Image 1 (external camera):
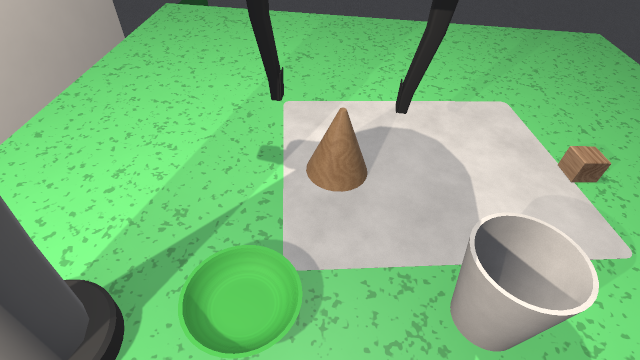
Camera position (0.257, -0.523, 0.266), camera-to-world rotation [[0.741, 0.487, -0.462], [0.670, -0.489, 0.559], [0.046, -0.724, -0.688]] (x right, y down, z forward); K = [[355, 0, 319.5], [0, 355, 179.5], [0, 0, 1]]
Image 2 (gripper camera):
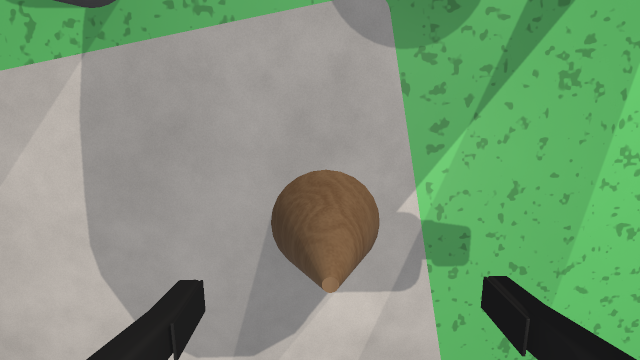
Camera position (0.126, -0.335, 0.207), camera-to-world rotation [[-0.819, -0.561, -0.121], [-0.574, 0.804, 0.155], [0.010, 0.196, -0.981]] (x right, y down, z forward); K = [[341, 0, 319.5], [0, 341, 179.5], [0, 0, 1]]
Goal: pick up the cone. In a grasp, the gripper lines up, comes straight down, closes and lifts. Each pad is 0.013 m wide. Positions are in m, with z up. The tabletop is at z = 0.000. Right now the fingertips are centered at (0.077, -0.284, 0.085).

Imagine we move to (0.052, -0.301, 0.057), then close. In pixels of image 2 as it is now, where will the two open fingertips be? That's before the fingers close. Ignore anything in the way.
(286, 264) and (515, 261)

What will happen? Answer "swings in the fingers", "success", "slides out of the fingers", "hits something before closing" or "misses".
success
